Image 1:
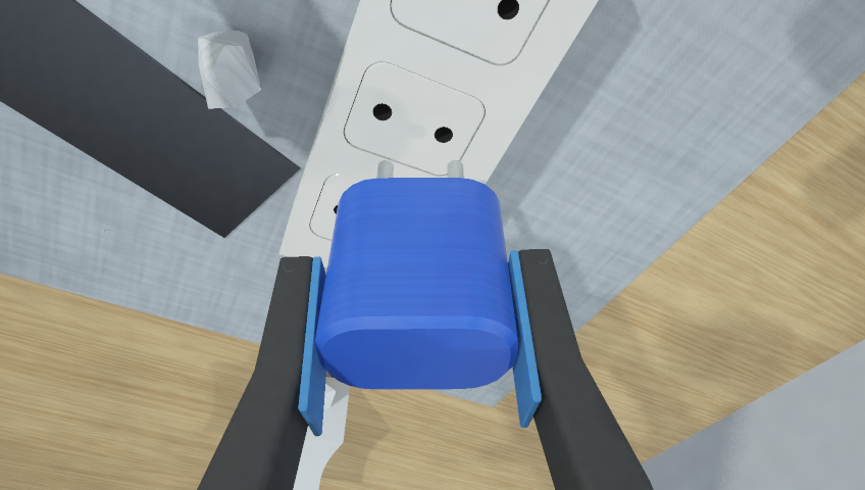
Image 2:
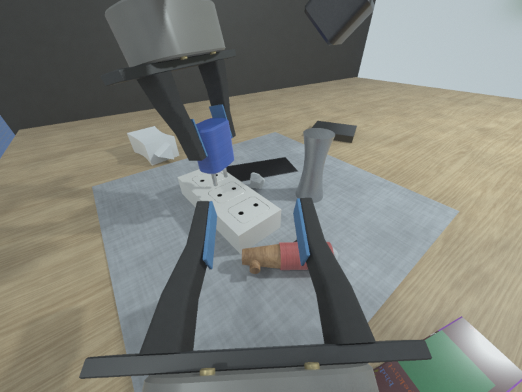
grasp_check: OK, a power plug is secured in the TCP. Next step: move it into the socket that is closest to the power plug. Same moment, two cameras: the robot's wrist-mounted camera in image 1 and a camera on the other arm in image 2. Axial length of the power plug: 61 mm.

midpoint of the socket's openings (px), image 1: (413, 123)
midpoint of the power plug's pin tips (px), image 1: (420, 165)
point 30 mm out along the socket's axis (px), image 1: (411, 187)
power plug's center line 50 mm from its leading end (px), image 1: (417, 314)
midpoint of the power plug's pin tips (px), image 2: (221, 181)
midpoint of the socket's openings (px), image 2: (226, 191)
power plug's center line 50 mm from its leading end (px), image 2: (211, 135)
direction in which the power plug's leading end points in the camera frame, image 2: [0.07, 0.81, 0.58]
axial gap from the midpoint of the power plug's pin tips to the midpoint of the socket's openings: 14.5 mm
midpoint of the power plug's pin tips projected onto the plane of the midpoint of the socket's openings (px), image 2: (222, 191)
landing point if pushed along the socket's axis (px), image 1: (420, 136)
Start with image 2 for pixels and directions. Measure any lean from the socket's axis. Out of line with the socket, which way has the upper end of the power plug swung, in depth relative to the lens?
Away from the lens
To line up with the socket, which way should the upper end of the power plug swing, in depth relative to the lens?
Toward the lens
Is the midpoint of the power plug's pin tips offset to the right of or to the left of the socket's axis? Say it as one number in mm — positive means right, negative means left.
-4.7
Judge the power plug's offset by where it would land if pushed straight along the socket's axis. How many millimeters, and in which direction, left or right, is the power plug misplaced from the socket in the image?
4.7 mm, left
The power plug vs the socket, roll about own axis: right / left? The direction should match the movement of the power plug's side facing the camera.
right
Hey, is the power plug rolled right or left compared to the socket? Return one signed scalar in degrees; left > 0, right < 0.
-23
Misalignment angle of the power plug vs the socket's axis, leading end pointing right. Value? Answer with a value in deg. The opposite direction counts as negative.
+3
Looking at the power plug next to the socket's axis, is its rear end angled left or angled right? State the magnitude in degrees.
left, 3°
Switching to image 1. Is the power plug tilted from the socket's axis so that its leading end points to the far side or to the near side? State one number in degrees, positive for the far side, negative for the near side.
-4
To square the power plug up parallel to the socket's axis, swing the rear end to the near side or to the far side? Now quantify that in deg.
near side, 4°
